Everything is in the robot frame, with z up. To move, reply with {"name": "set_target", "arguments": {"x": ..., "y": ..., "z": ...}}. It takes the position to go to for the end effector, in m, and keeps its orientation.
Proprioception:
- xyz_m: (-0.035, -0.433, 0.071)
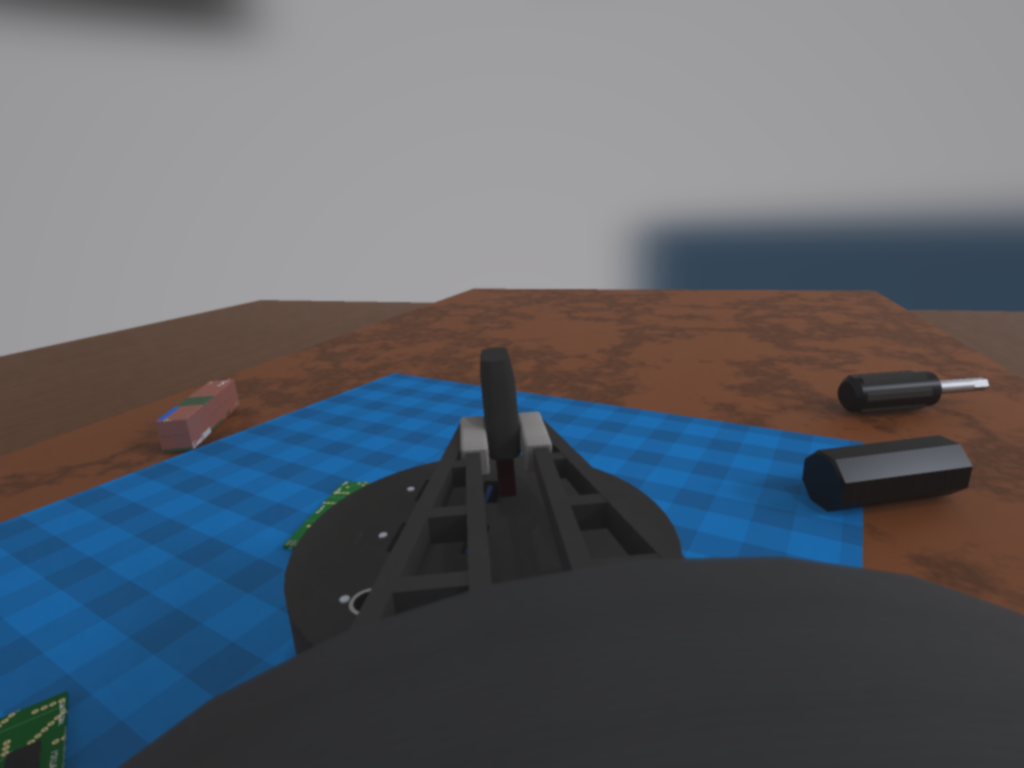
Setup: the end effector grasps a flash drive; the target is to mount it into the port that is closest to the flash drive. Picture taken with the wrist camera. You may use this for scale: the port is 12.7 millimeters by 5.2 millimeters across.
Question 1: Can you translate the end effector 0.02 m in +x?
{"name": "set_target", "arguments": {"x": -0.015, "y": -0.433, "z": 0.071}}
